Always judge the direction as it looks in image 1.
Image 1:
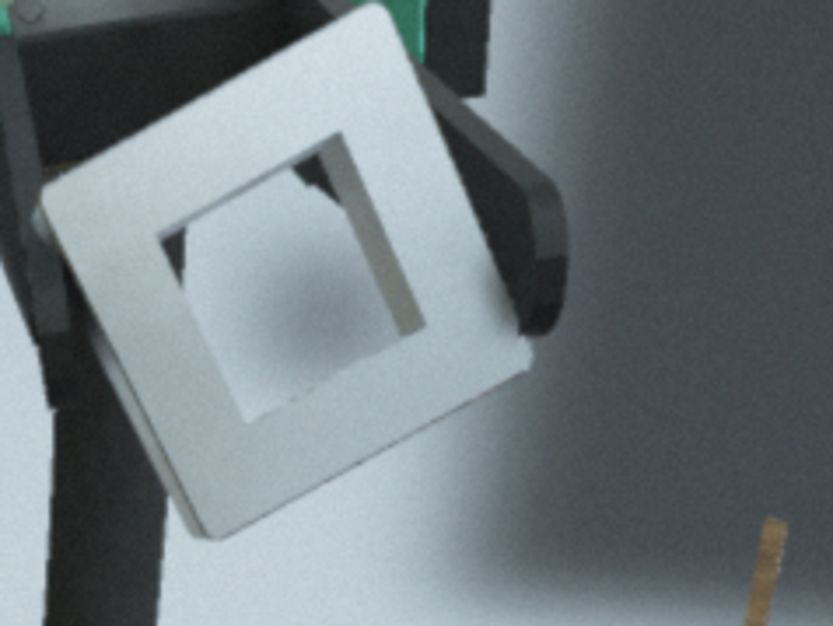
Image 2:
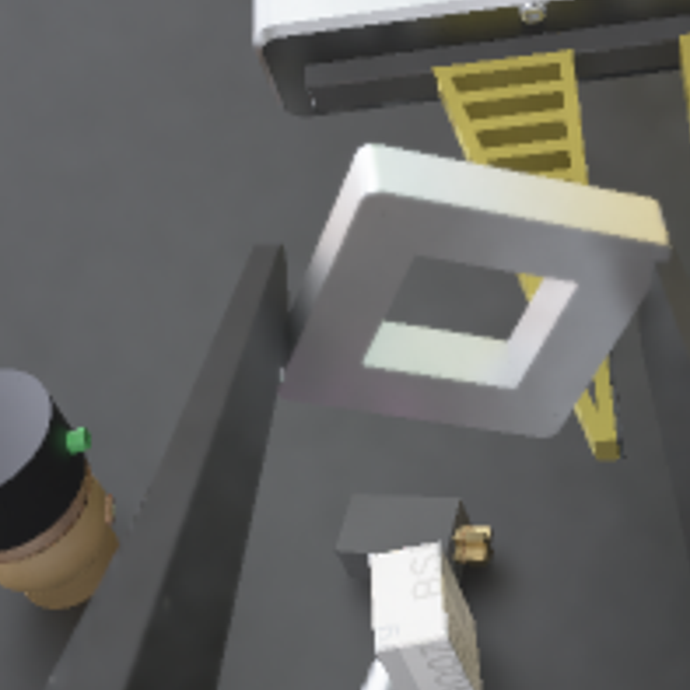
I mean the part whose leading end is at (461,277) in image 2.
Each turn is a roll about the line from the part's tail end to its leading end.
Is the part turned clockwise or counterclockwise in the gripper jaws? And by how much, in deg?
20 degrees counterclockwise
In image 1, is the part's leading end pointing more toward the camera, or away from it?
toward
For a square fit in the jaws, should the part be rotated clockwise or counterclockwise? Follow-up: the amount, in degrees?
20 degrees clockwise
